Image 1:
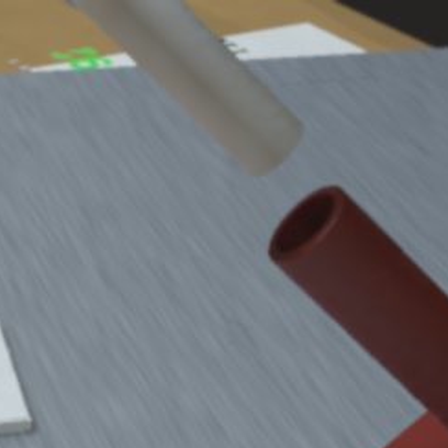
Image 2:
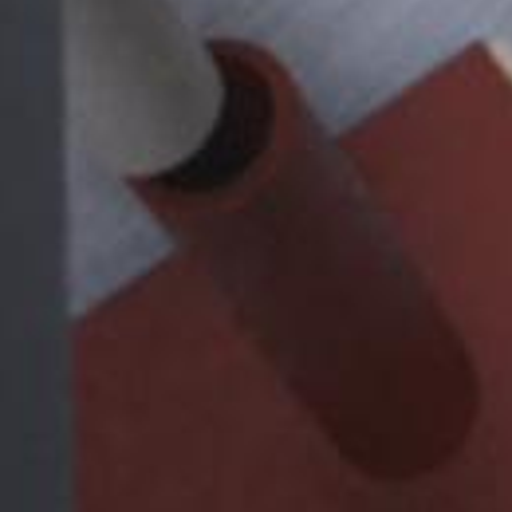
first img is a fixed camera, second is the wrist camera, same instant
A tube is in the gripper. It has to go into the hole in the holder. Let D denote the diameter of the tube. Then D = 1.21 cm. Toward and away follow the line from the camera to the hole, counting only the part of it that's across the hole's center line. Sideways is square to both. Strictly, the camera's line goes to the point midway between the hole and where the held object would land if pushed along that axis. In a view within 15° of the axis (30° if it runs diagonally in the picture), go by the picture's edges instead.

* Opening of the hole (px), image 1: (304, 222)
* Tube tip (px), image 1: (276, 149)
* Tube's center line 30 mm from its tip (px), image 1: (148, 20)
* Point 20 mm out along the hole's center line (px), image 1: (224, 143)
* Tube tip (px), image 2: (152, 105)
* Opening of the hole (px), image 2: (204, 122)
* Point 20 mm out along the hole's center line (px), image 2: (121, 5)
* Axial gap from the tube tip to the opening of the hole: 14.1 mm
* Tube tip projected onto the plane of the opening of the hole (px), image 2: (211, 185)
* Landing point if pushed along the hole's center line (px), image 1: (332, 205)
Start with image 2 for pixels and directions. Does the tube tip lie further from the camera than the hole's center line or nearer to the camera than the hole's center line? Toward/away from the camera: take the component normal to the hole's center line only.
Nearer
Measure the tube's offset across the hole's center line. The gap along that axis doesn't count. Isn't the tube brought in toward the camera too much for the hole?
Yes
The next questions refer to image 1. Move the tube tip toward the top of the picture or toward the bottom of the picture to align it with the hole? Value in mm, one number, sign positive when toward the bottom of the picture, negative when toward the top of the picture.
+5.3
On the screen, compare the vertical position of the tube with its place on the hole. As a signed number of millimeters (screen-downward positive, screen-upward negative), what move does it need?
+5.3 mm
